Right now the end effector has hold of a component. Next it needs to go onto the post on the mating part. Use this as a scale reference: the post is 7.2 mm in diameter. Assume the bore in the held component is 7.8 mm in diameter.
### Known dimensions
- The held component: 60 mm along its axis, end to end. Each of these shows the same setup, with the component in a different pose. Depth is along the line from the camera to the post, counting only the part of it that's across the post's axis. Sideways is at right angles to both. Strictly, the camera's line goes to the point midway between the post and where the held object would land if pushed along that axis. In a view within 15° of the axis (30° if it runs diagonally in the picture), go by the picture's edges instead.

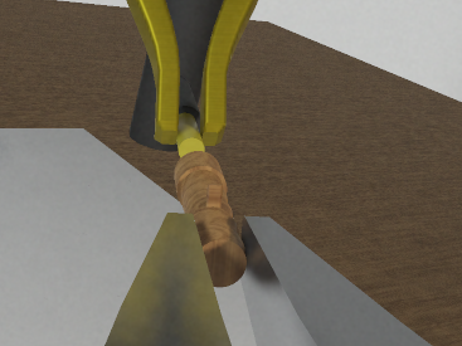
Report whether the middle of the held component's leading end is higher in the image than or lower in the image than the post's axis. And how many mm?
0.0 mm
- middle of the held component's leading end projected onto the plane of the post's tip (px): (191, 150)

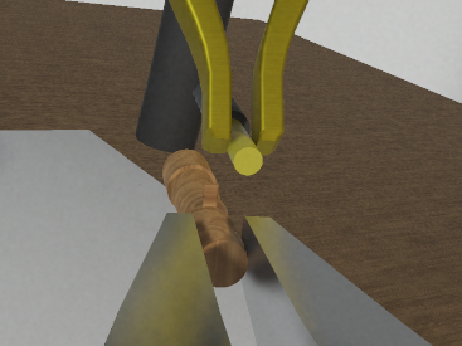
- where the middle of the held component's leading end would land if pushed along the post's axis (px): (184, 168)

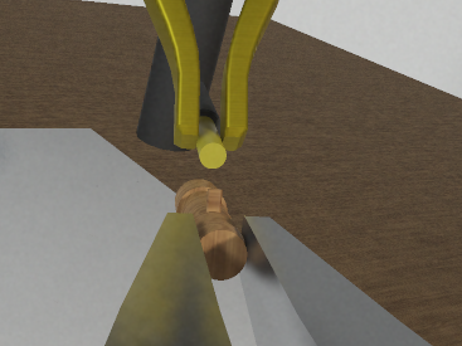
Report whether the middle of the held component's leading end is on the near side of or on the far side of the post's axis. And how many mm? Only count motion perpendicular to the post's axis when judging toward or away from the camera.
far side, 5.3 mm
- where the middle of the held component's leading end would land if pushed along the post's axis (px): (193, 181)

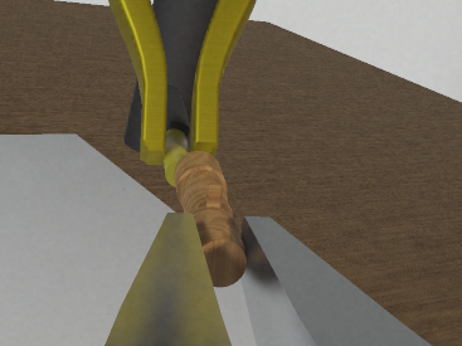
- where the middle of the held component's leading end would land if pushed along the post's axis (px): (197, 173)

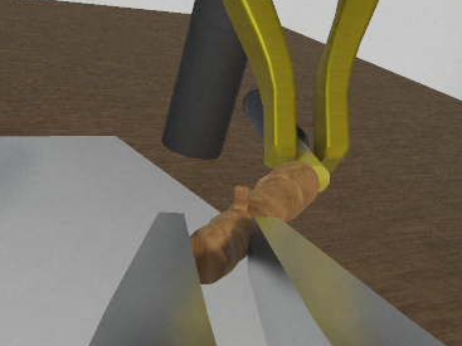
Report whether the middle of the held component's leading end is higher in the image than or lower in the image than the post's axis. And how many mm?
higher, 0.8 mm
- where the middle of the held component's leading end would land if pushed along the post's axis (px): (290, 175)

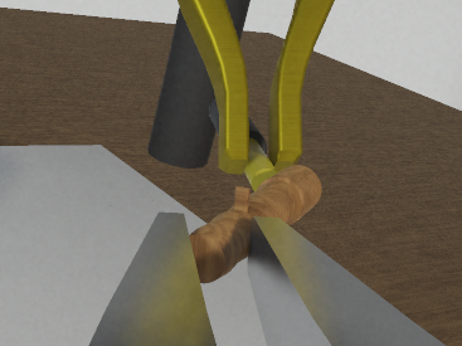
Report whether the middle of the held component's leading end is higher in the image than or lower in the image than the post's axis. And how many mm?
lower, 0.4 mm
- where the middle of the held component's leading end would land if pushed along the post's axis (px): (295, 184)
